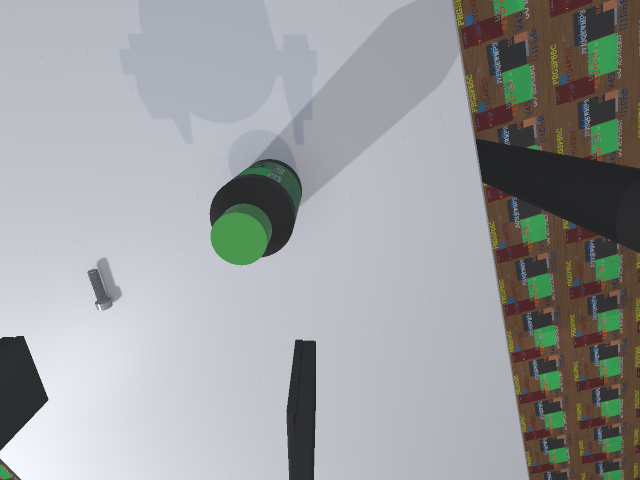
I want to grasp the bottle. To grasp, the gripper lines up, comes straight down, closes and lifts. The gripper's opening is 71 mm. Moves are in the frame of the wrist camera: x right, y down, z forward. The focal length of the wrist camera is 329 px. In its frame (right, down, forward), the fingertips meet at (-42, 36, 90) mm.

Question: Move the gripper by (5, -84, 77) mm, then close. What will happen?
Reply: The fingers miss it, and close on air.

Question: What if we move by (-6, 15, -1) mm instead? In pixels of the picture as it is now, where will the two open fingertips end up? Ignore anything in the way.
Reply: (9, 427) and (271, 431)

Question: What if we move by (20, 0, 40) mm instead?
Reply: (174, 329) and (353, 331)

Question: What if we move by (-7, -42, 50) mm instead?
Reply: (123, 224) and (289, 226)

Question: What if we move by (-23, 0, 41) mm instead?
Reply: (68, 328) and (244, 330)
